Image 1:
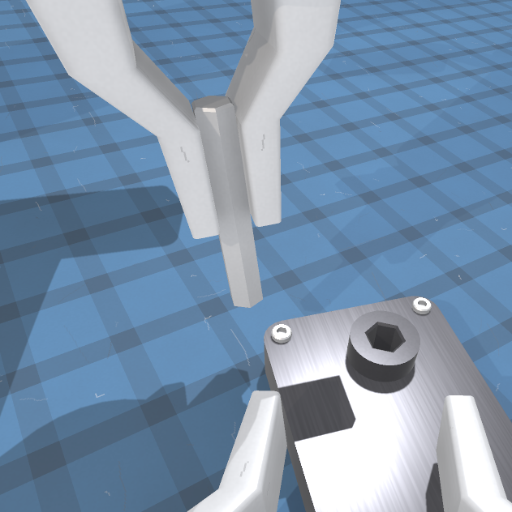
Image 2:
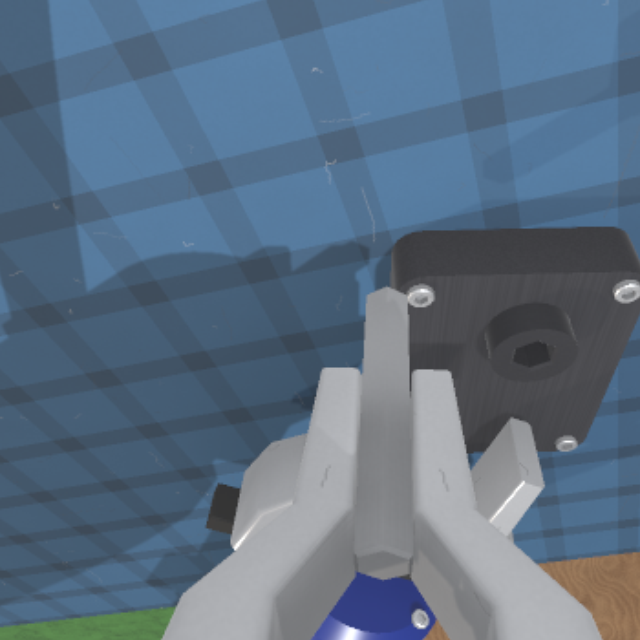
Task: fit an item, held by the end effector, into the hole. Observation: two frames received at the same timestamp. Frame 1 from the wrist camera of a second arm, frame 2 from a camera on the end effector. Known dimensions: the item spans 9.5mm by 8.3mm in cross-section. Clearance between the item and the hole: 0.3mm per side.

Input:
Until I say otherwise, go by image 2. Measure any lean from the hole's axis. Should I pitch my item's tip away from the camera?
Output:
No.

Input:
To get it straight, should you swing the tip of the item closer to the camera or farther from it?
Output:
closer

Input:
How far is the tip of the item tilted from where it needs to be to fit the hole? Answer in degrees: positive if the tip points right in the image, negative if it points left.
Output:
+2°

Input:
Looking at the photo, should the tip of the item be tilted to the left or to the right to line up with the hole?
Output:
To the left.

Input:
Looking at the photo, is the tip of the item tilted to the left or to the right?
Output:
To the right.

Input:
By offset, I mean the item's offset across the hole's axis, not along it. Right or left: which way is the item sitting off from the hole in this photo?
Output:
left

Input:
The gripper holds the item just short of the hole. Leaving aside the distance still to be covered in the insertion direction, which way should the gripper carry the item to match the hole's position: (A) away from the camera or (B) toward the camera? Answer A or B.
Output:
A

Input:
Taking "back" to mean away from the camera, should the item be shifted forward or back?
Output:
back
